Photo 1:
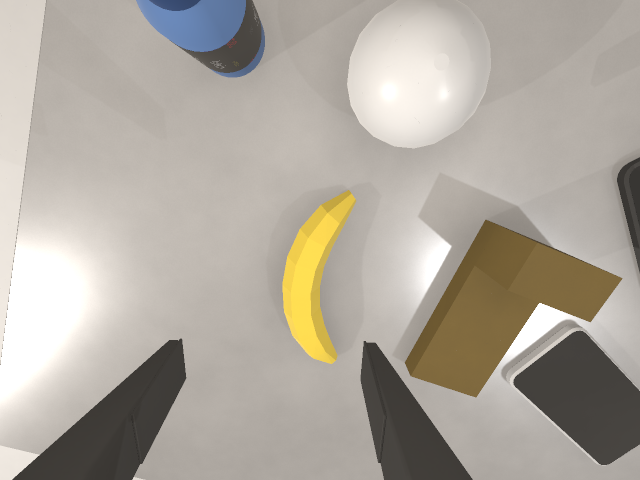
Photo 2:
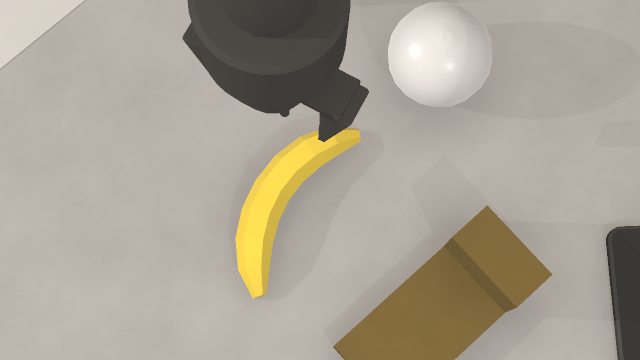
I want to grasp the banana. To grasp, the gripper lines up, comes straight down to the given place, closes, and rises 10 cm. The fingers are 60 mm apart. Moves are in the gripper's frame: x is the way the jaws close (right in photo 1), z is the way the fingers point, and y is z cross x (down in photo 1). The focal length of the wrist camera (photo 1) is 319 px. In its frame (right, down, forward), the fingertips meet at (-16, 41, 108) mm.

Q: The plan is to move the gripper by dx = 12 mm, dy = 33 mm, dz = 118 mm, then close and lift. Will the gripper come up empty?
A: No.

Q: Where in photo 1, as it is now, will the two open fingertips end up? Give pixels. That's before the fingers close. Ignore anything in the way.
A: (266, 290) and (349, 292)

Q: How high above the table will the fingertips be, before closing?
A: 8 mm
